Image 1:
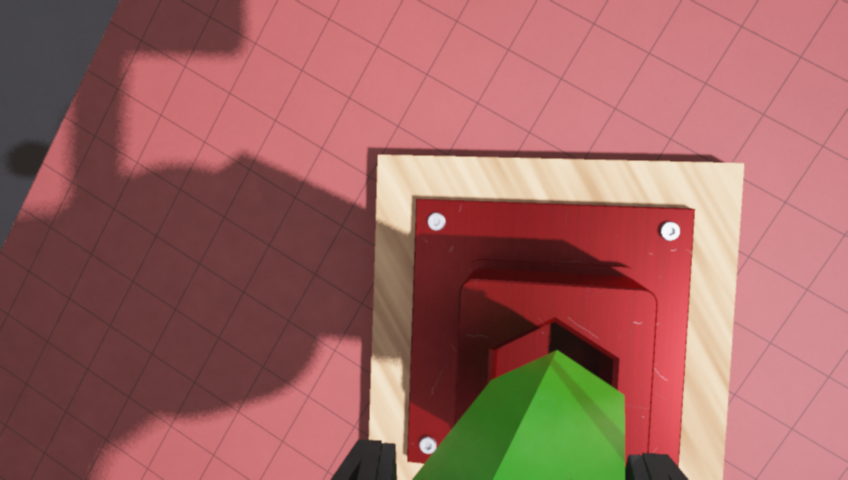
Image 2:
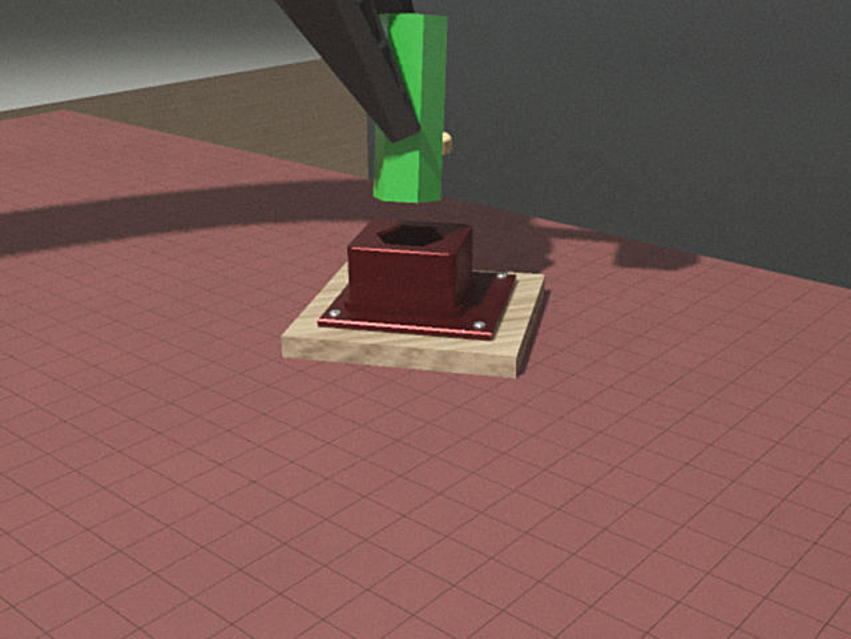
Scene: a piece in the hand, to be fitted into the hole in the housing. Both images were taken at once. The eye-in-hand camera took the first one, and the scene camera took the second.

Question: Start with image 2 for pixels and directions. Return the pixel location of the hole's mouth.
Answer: [411, 235]

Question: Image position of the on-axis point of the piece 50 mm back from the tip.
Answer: [411, 65]

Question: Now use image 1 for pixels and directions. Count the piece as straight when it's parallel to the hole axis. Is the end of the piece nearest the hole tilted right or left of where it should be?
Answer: right

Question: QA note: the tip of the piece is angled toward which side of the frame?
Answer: Right

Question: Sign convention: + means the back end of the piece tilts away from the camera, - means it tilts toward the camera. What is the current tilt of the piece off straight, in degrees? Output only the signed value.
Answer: -2

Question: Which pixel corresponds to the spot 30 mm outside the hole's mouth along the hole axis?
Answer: [560, 448]

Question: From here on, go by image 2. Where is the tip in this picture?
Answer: [406, 198]

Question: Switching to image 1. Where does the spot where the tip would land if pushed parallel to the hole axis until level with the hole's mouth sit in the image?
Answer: [550, 397]

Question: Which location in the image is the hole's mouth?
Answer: [551, 389]

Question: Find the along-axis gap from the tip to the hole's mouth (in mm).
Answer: 15.1 mm

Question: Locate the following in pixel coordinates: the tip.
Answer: [554, 424]

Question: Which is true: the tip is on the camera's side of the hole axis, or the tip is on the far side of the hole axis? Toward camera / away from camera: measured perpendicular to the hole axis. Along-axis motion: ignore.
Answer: Far side

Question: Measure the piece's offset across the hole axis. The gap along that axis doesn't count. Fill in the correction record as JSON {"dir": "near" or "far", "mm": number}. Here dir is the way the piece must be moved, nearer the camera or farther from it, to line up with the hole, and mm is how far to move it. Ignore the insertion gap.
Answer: {"dir": "near", "mm": 1.7}

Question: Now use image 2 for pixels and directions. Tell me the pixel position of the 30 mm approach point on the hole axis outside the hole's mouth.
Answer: [410, 160]

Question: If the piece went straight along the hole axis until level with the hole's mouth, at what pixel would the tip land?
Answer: [407, 235]

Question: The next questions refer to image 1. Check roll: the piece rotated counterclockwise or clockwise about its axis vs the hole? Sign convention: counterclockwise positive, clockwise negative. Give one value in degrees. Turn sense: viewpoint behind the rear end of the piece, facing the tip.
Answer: 1
